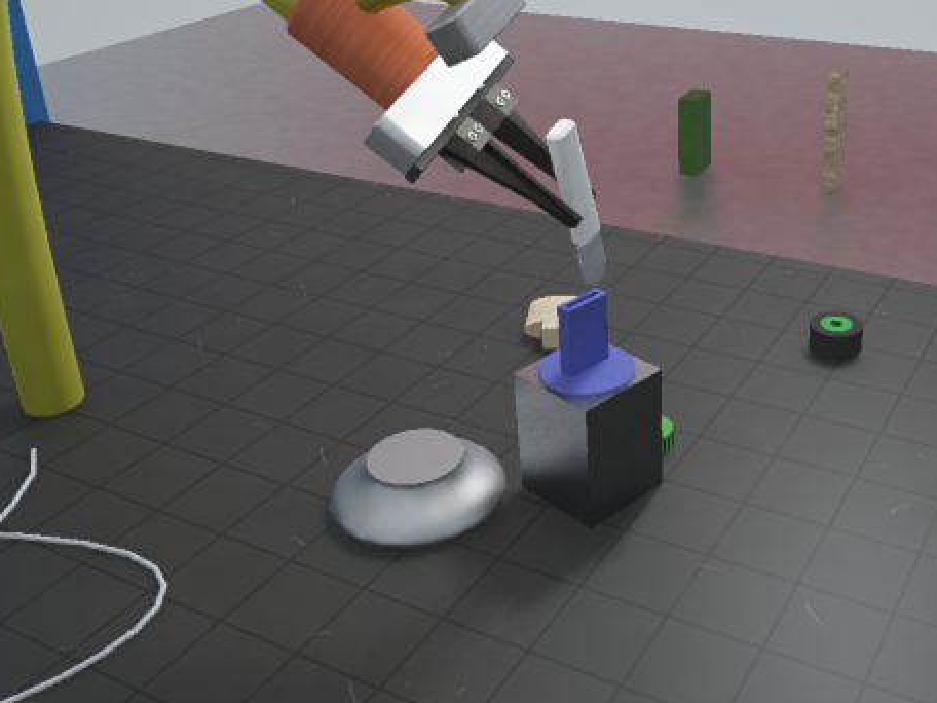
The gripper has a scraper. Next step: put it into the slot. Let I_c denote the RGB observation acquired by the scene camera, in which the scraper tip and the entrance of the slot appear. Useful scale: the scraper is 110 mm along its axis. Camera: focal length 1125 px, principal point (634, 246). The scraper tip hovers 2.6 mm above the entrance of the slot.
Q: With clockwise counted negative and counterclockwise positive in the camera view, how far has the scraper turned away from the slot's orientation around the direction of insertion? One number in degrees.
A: +16°
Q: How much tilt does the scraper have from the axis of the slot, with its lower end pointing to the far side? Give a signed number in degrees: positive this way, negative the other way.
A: 10
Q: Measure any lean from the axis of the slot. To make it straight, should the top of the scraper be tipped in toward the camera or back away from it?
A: It should be tipped 10 degrees back away from the camera.
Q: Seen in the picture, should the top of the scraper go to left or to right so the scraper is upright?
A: right
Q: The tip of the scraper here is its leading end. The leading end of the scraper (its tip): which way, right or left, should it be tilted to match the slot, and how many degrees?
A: Left, 9°
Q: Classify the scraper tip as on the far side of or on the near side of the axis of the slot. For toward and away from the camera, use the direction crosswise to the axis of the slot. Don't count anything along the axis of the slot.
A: far side
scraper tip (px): (598, 280)
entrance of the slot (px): (582, 299)
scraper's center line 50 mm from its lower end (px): (581, 214)
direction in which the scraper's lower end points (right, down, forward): [0.18, 0.80, 0.57]
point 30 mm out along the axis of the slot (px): (579, 254)
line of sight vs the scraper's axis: 54°
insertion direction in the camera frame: [0.02, 0.91, 0.41]
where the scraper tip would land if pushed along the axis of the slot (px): (598, 284)
